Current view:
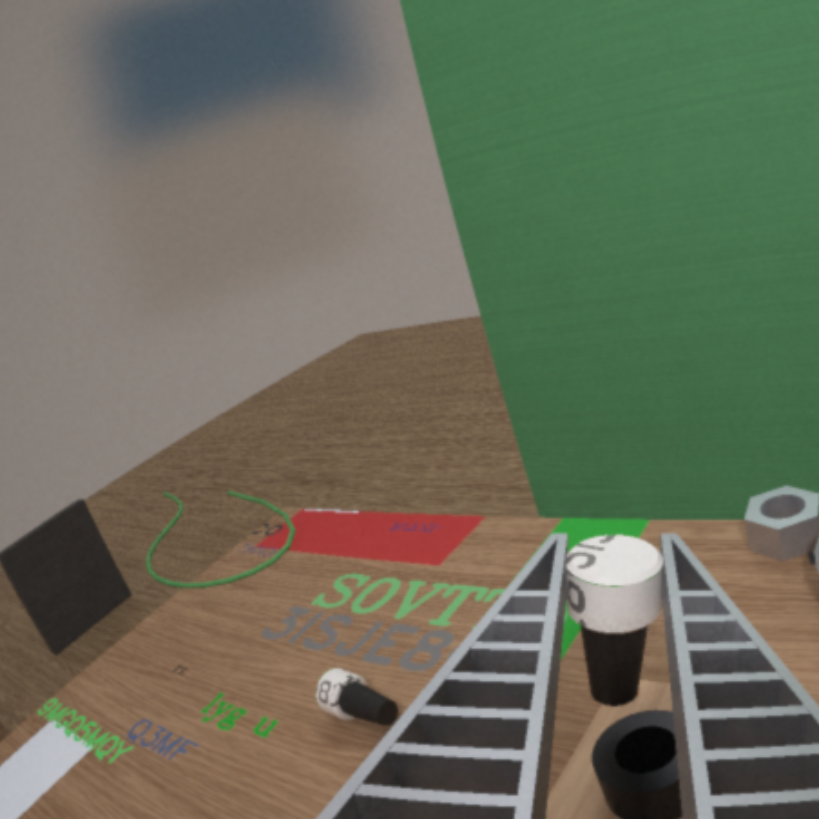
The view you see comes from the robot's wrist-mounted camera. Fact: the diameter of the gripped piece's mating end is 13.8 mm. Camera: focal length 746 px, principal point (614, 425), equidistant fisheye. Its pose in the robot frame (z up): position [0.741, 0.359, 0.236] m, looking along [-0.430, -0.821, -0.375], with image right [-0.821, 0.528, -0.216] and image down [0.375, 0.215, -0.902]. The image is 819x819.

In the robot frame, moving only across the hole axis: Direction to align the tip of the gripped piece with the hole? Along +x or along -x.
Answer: +x

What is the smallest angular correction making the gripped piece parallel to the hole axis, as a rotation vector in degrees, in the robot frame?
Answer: [4, 12, 0]

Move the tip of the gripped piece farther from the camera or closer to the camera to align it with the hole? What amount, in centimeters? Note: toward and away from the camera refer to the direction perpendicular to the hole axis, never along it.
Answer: closer, 0.98 cm

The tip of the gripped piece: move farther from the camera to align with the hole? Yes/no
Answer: no

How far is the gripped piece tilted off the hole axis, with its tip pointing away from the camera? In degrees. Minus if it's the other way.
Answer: -1

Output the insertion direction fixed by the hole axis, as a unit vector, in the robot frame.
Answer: [0.00, 0.00, -1.00]

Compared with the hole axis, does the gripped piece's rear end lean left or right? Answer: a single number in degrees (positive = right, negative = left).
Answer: 13

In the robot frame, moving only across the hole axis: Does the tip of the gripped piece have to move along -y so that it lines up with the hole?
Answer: no

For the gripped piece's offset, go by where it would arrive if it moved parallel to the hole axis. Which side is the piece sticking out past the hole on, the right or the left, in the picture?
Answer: left

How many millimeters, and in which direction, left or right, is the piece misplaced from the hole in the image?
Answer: 3.1 mm, left

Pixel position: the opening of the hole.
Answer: (646, 749)

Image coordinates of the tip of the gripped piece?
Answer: (614, 691)

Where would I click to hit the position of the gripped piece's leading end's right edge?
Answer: (637, 688)

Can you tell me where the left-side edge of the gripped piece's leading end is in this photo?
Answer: (590, 693)

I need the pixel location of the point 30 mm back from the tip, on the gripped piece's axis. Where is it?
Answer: (614, 575)

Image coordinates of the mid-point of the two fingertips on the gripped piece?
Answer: (614, 554)

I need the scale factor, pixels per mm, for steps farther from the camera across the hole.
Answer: 3.2

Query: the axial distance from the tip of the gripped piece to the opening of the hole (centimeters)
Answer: 1.06 cm

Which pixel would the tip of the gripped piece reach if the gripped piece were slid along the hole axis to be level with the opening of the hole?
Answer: (624, 723)
